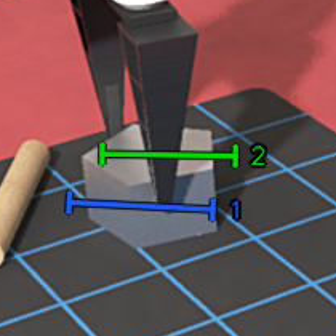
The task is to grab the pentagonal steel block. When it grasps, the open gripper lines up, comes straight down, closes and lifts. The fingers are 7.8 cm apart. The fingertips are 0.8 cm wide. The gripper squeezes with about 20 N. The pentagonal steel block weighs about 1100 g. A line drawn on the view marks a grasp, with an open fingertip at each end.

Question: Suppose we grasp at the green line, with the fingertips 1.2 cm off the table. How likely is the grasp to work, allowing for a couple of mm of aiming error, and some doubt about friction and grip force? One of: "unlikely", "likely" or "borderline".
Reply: unlikely
